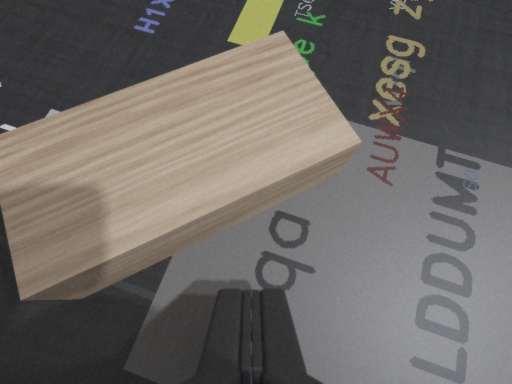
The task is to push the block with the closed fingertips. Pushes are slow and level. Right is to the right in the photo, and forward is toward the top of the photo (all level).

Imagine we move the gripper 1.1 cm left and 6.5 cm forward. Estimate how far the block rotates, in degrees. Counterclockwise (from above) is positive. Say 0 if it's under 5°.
27
